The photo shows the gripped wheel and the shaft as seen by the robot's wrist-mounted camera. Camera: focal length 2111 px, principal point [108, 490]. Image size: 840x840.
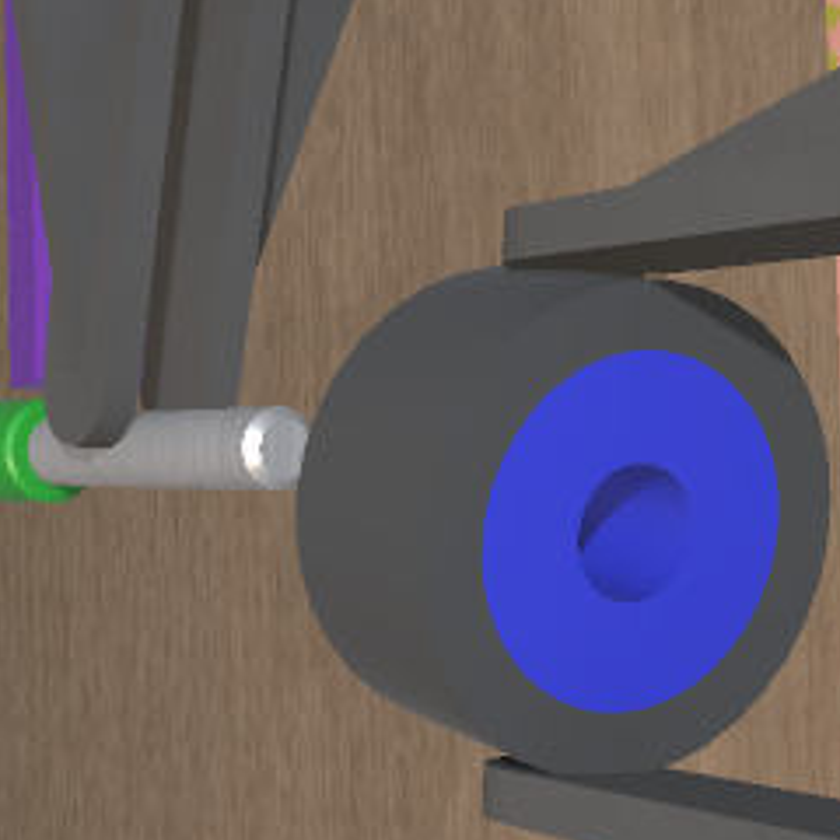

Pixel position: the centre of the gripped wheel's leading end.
[490, 495]

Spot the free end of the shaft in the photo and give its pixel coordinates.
[285, 448]

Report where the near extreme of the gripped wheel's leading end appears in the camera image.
[291, 493]

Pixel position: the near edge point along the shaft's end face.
[259, 448]

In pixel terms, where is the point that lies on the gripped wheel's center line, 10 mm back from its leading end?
[569, 516]

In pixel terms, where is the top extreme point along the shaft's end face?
[285, 417]

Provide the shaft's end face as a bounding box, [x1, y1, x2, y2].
[259, 418, 311, 479]

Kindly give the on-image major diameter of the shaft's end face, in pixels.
61

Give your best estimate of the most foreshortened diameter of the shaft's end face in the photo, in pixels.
51

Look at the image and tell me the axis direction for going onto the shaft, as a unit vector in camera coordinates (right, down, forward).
[-0.47, -0.01, 0.88]

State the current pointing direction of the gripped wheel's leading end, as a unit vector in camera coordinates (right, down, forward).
[-0.42, -0.15, 0.90]

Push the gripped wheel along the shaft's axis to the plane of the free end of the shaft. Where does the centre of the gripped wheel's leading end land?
[282, 490]

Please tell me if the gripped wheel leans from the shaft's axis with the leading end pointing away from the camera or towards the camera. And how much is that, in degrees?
3 degrees away

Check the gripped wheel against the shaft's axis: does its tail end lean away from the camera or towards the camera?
Towards

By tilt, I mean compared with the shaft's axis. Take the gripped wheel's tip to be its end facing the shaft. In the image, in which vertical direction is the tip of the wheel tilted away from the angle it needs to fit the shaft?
Up
